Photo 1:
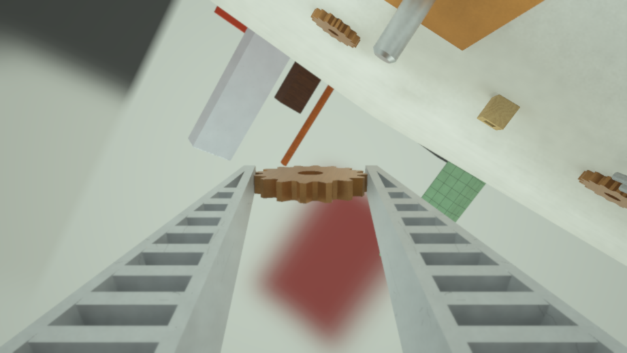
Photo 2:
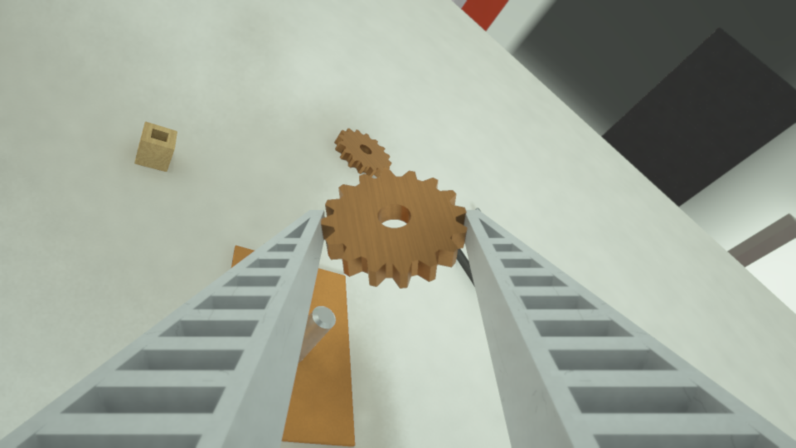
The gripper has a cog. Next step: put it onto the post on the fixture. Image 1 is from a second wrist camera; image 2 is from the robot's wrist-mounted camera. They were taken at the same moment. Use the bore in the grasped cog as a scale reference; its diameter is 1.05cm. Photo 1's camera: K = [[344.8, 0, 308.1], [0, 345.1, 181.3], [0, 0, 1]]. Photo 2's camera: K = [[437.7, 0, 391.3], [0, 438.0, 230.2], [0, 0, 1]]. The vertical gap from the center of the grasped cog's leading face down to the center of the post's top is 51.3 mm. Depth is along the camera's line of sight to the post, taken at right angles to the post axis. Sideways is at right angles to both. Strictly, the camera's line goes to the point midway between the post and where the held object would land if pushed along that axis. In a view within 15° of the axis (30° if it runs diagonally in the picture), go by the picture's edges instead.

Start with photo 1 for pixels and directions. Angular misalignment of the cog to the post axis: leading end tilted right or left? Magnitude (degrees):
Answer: Left, 32.3°
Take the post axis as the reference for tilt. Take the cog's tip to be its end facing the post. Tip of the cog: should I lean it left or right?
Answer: Right.
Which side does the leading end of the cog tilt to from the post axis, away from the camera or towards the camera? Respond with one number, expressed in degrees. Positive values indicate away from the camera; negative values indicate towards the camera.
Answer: 0.3
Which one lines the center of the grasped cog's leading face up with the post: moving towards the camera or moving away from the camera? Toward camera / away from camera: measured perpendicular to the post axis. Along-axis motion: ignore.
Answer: Towards
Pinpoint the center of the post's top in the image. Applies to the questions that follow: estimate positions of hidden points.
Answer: (382, 58)
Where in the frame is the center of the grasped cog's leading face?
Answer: (310, 172)
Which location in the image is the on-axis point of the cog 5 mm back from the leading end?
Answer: (310, 185)
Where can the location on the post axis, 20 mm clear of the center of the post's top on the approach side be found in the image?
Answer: (352, 104)
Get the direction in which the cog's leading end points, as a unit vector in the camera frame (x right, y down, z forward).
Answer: [0.00, -0.98, -0.18]
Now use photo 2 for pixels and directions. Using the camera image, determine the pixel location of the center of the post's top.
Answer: (325, 315)
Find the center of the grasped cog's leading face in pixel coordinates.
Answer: (394, 231)
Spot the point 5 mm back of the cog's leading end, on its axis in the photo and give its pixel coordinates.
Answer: (394, 220)
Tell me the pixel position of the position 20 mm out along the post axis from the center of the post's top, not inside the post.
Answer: (350, 287)
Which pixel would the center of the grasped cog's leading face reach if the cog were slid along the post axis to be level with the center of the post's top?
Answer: (324, 312)
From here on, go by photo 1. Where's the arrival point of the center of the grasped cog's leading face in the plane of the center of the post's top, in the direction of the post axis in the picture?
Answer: (383, 59)
